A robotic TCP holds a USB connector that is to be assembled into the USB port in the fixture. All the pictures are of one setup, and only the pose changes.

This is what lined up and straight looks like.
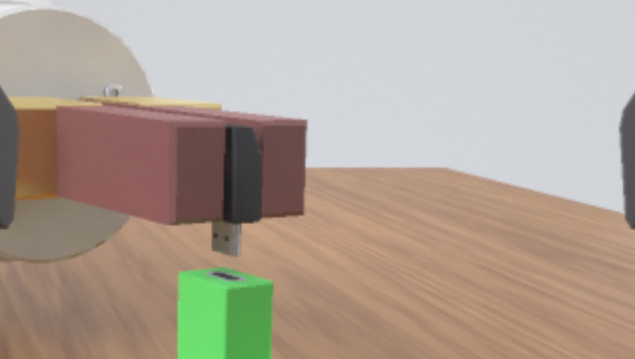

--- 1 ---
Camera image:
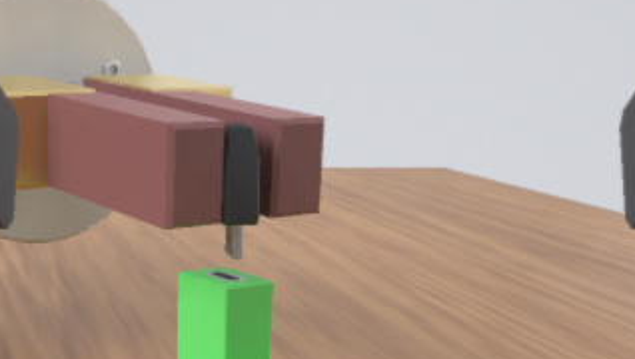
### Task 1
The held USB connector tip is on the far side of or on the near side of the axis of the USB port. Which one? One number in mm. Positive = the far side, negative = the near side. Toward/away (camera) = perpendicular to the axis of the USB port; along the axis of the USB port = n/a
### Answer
-5
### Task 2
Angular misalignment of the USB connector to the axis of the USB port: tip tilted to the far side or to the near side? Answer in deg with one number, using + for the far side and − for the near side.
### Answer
0
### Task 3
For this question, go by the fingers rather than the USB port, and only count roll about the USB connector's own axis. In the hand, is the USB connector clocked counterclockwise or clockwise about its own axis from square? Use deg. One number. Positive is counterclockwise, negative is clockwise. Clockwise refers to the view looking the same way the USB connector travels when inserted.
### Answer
-25
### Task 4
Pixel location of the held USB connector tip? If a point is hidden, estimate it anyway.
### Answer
(233, 255)
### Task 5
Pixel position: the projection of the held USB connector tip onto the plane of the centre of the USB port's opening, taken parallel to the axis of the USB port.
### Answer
(233, 281)
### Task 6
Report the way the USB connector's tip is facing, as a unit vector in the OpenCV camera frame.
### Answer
[-0.03, 0.98, 0.20]

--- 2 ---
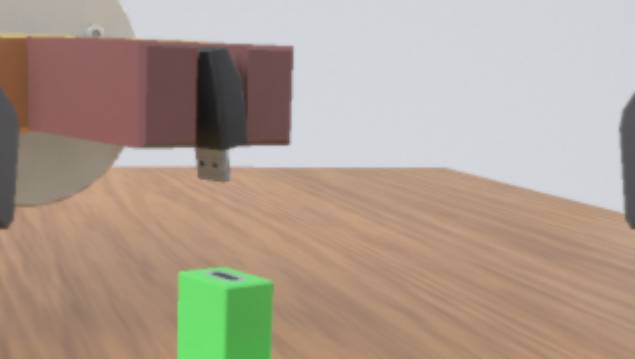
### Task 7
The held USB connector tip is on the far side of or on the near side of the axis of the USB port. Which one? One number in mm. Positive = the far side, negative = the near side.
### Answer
-1
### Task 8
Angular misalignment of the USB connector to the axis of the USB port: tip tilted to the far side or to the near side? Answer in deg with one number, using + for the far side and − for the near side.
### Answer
6
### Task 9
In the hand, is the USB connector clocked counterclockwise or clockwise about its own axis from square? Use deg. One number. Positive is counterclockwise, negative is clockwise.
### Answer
10
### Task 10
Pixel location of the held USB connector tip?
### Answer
(214, 179)
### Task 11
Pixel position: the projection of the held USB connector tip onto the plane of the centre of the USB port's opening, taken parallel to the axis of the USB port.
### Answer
(212, 277)
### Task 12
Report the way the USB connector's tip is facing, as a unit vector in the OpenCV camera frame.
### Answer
[0.08, 0.95, 0.31]
